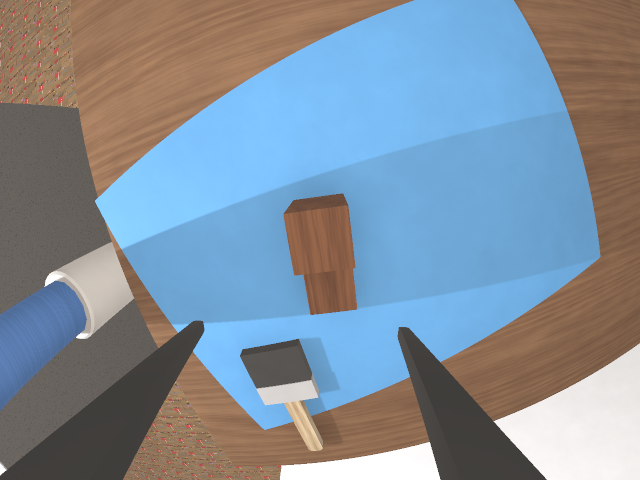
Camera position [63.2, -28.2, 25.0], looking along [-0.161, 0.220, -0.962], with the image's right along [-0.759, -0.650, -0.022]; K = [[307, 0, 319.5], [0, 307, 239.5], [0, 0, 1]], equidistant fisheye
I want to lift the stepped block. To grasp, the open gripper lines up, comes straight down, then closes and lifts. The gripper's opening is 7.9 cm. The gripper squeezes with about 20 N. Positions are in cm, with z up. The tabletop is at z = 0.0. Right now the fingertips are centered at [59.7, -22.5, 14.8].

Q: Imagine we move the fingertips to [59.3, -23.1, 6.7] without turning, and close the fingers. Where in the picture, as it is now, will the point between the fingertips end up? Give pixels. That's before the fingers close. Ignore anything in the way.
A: [320, 258]

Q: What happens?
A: The fingers miss it, and close on air.
